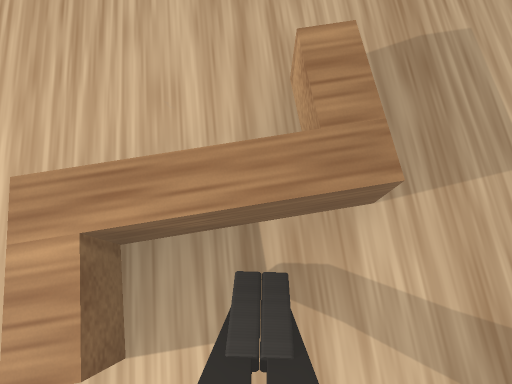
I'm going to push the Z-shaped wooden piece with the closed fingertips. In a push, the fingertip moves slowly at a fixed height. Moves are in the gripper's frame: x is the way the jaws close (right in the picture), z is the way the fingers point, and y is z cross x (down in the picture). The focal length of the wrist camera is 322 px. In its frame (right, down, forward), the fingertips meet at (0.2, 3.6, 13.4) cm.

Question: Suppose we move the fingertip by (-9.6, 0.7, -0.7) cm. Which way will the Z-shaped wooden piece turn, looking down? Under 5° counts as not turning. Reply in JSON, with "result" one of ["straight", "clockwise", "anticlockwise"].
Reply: {"result": "clockwise"}
